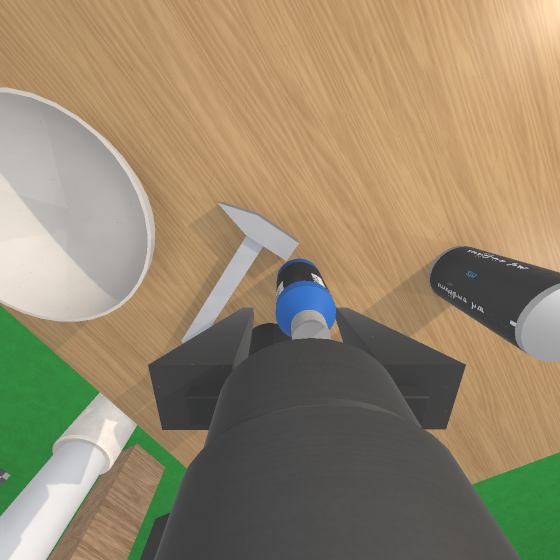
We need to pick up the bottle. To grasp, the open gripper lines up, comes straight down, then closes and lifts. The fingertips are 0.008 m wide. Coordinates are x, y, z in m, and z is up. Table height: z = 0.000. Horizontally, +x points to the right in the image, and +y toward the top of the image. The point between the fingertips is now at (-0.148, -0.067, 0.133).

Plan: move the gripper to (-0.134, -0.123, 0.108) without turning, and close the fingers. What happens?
The fingers miss it, and close on air.
